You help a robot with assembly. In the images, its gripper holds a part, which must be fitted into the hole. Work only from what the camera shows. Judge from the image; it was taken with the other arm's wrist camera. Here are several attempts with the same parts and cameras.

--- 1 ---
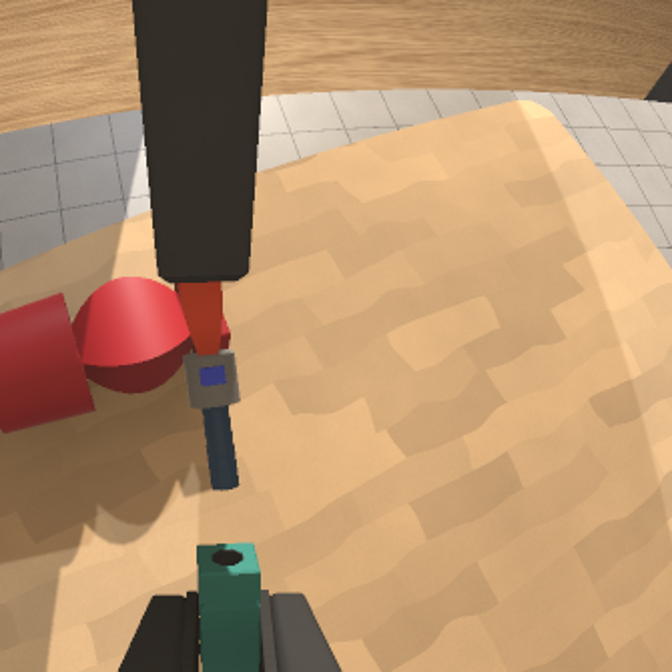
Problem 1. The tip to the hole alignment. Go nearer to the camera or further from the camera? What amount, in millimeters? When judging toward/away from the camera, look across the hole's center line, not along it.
10 mm nearer
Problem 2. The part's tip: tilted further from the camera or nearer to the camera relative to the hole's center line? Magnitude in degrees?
8° nearer
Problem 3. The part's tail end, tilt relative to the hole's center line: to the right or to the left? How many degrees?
6° left
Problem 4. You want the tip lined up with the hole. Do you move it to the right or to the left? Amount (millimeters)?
0 mm
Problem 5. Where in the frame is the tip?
(225, 486)
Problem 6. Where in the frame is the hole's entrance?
(227, 557)

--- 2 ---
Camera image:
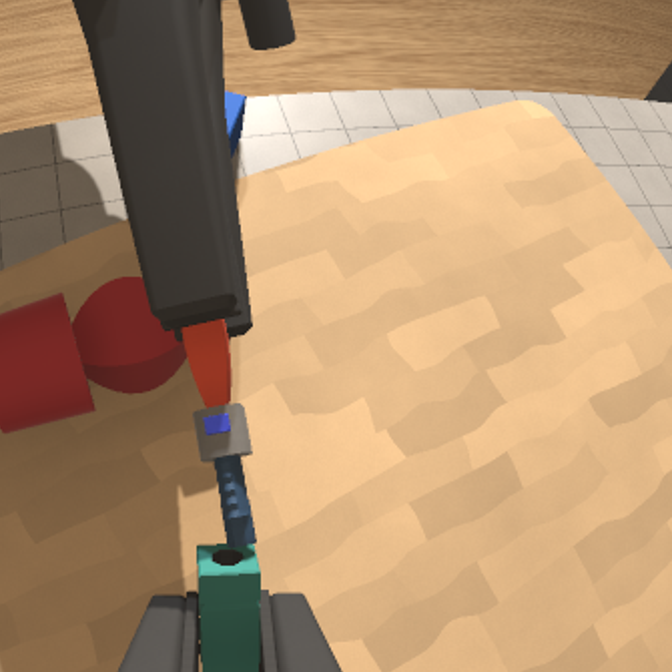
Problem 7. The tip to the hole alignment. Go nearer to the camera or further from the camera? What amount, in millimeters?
2 mm nearer
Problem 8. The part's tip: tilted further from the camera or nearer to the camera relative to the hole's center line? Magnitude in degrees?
26° nearer
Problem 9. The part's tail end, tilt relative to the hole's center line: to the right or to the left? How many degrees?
9° left
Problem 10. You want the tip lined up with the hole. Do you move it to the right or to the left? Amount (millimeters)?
3 mm left
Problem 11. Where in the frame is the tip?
(242, 545)
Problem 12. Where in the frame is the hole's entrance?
(227, 557)

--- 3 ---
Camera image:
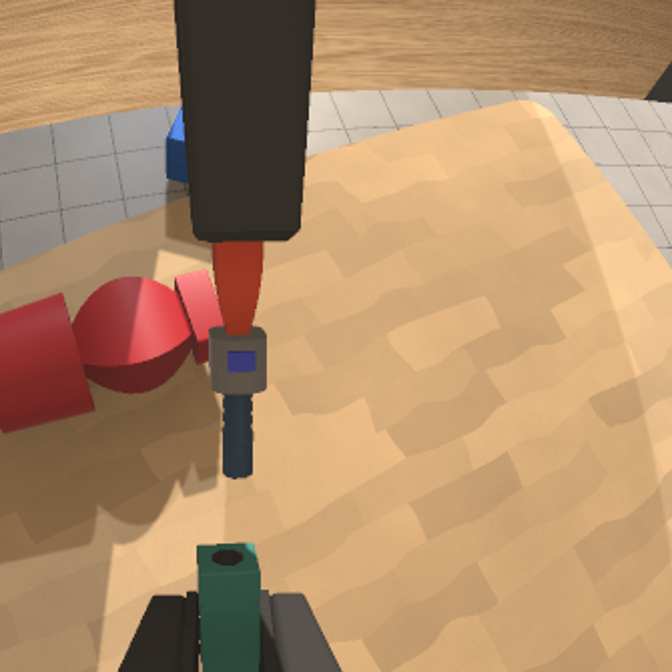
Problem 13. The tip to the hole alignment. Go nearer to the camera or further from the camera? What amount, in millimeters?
3 mm nearer
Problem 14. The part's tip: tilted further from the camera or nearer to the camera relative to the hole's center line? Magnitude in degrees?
0°
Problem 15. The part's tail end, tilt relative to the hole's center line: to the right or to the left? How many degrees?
0°
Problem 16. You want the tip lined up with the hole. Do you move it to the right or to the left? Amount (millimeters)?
2 mm left
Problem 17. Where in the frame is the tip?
(237, 473)
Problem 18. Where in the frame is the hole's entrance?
(227, 557)

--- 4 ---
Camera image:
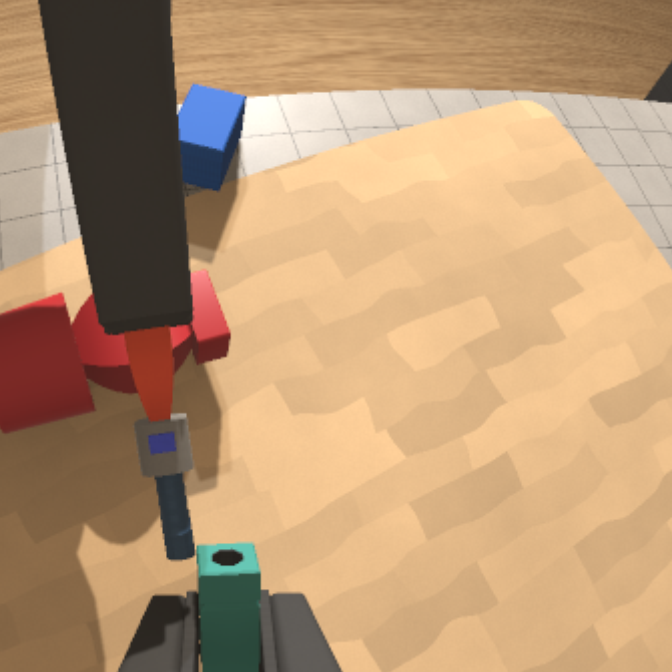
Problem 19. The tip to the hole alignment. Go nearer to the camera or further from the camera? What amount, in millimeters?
0 mm
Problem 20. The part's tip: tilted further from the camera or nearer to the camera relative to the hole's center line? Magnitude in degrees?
12° nearer
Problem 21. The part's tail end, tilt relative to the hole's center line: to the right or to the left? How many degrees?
6° left
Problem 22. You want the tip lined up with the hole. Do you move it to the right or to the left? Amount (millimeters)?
9 mm right
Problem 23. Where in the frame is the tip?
(181, 556)
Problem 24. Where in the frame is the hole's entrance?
(227, 557)

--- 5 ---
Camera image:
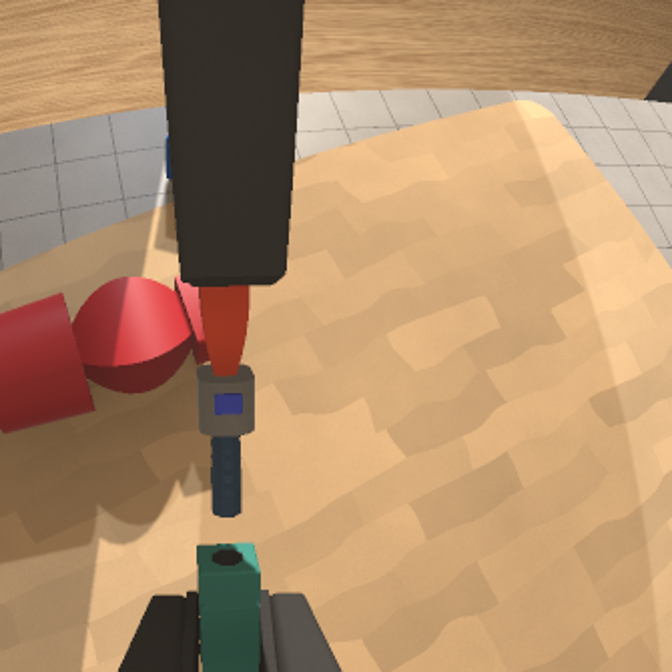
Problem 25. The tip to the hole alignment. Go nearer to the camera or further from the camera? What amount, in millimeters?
0 mm
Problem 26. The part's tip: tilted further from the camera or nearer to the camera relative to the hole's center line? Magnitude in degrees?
0°
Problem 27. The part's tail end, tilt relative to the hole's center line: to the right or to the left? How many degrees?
0°
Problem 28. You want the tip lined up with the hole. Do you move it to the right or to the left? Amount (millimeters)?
0 mm
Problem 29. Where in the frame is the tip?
(226, 511)
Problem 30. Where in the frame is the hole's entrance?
(227, 557)

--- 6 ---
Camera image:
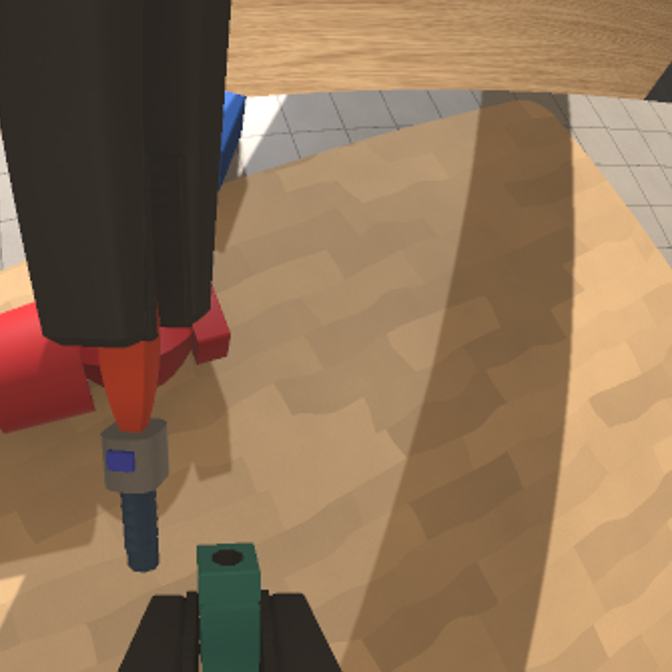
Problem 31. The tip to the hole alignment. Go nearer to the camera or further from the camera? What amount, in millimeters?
5 mm further
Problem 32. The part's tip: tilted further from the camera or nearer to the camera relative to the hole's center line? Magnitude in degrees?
2° nearer
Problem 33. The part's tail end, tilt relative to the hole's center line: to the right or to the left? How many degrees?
0°
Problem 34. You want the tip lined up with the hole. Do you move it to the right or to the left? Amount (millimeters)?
17 mm right
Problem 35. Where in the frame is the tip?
(143, 565)
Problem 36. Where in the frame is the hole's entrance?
(227, 557)

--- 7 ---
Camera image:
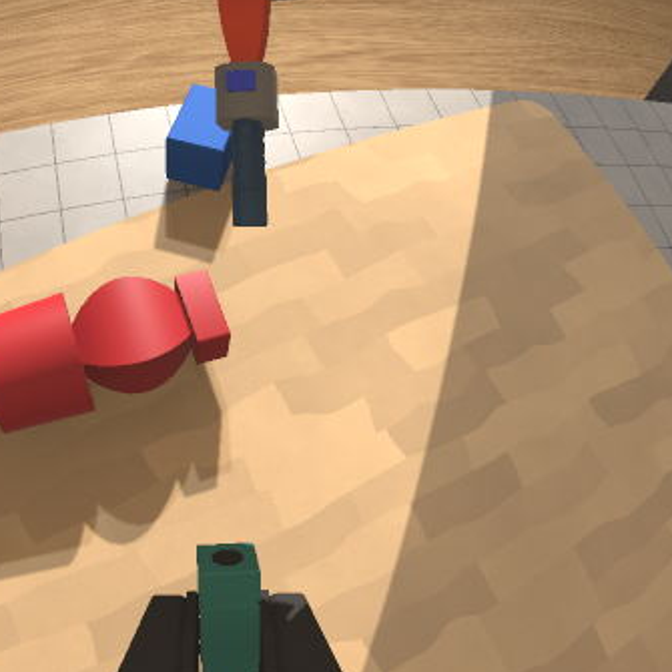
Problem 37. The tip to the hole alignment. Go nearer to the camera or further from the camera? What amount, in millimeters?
1 mm nearer
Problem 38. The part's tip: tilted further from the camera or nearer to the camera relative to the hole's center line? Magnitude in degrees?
6° nearer
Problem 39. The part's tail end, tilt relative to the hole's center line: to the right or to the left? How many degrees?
0°
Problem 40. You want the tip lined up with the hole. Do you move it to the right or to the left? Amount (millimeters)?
5 mm left
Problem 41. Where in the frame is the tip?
(250, 226)
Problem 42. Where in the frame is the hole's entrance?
(227, 557)

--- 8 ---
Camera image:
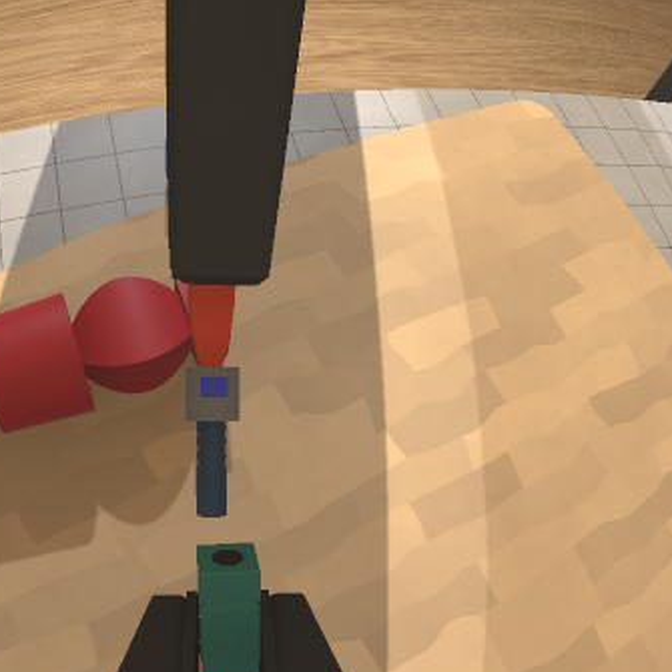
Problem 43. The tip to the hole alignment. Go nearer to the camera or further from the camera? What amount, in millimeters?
3 mm further
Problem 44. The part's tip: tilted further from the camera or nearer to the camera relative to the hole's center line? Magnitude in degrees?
17° nearer
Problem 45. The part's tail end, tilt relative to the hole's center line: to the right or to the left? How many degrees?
1° right
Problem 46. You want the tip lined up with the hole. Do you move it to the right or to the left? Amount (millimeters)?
3 mm right
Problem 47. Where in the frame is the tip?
(211, 514)
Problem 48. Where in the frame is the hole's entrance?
(227, 557)
